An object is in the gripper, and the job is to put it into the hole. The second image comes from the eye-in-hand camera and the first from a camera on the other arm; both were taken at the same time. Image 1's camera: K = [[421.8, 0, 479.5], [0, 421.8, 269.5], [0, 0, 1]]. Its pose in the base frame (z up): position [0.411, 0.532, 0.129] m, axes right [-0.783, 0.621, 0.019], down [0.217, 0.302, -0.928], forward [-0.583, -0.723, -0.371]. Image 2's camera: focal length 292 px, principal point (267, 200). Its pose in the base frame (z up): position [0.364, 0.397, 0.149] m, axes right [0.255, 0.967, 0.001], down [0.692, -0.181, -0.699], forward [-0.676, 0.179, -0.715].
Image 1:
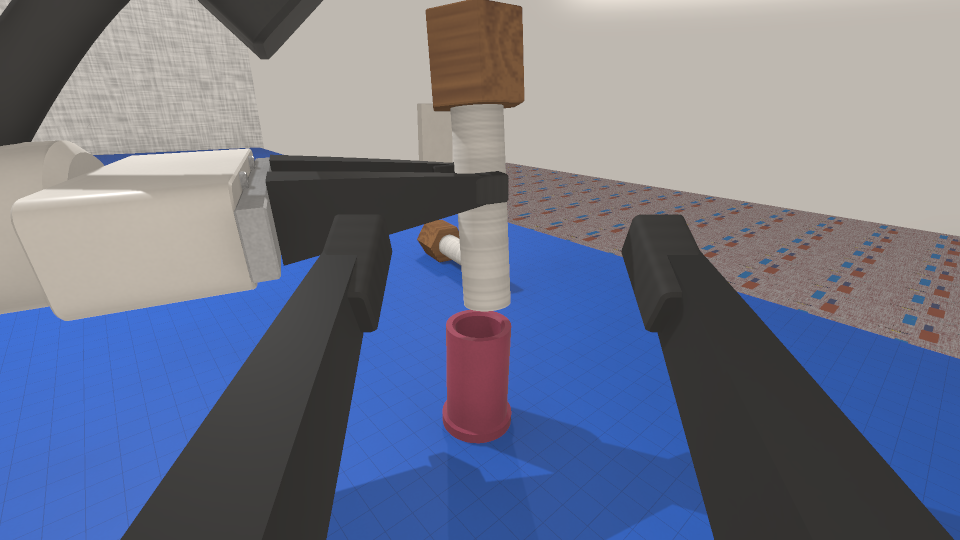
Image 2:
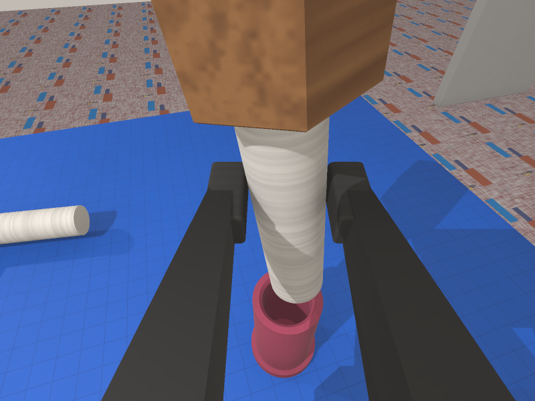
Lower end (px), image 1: (487, 302)
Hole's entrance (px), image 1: (478, 324)
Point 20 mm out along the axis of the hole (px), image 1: (479, 278)
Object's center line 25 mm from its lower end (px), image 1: (483, 239)
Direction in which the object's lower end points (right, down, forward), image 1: [0.05, 0.96, 0.28]
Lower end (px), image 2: (296, 278)
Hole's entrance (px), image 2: (287, 298)
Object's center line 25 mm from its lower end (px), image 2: (292, 236)
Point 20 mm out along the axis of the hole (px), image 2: (290, 269)
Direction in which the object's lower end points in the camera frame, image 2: [0.12, 0.67, 0.73]
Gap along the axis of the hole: 10 mm
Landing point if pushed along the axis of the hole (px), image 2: (294, 292)
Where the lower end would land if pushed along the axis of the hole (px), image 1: (486, 326)

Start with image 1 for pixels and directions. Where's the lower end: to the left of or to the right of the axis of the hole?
Right

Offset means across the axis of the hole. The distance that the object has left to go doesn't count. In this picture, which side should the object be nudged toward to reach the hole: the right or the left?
It should be nudged toward the left.

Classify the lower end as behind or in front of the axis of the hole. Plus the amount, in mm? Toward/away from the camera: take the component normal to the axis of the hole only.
1 mm in front

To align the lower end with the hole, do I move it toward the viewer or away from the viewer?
Away

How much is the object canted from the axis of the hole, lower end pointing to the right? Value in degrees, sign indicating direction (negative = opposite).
4

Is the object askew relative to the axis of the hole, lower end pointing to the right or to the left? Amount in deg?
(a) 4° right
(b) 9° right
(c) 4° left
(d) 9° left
a

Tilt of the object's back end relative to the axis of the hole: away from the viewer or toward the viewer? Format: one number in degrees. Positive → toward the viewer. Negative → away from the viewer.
-6

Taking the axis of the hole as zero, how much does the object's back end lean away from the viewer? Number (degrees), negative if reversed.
6
